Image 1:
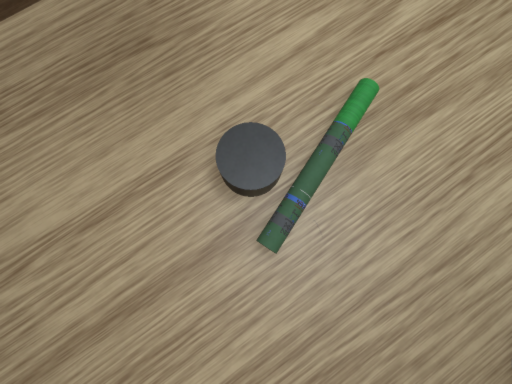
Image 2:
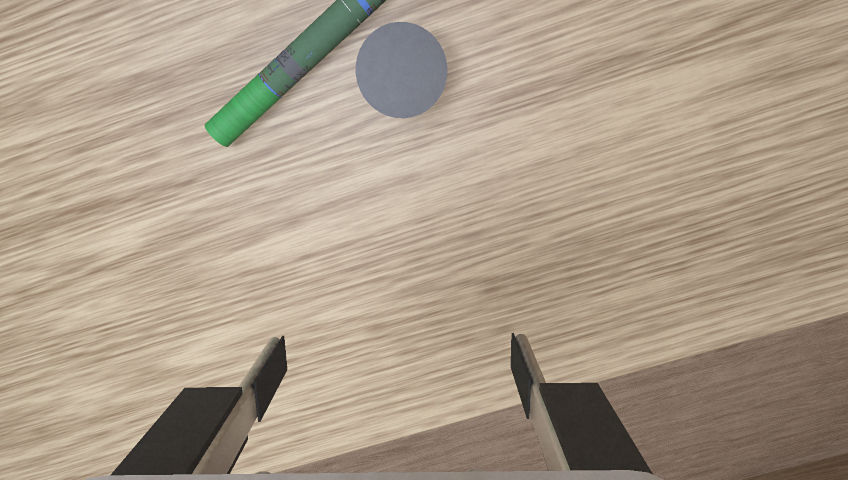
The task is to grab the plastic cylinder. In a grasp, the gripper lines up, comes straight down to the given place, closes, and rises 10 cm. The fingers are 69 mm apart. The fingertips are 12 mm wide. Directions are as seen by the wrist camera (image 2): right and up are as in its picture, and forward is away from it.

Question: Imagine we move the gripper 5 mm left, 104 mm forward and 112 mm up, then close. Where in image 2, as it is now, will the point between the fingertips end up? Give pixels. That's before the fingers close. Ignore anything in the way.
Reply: (399, 86)

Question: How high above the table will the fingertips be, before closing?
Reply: 17 mm

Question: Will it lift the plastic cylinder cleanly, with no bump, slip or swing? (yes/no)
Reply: yes
